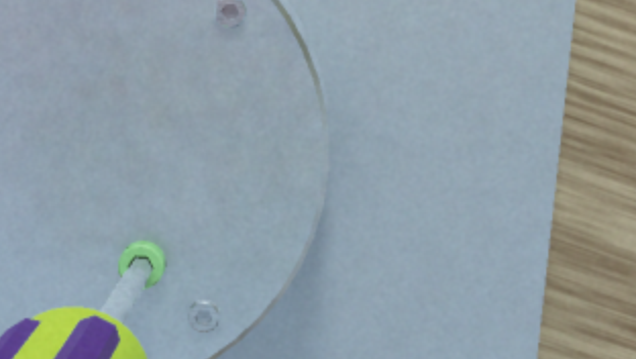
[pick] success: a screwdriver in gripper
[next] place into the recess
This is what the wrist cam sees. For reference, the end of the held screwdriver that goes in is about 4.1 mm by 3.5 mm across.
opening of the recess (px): (140, 267)
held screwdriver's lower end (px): (141, 268)
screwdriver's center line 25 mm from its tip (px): (123, 297)
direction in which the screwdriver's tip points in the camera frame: [-0.06, -0.11, 0.99]
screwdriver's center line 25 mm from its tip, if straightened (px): (123, 298)
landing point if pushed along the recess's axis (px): (141, 268)

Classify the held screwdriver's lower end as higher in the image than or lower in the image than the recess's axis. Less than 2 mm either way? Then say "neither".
neither

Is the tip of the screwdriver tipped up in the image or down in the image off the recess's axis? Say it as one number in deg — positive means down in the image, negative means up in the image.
0
